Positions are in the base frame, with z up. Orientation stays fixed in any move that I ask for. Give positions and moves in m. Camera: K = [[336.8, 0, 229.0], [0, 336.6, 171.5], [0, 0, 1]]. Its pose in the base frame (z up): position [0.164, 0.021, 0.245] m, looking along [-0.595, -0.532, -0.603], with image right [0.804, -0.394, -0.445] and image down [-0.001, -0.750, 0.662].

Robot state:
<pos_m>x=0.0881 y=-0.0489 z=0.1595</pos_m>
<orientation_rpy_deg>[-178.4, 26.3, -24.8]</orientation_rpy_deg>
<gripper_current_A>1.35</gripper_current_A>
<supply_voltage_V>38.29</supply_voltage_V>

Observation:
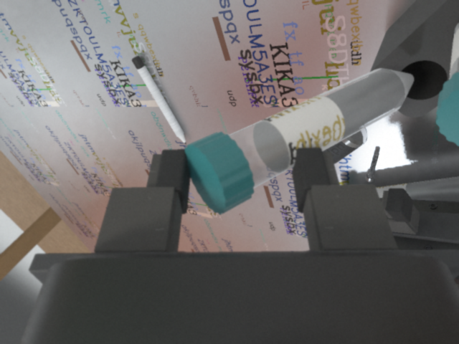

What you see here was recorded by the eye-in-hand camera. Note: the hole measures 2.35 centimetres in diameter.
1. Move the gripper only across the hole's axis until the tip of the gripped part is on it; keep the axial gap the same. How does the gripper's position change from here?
x=0.0043 y=-0.0074 z=0.0000
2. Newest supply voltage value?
38.29 V
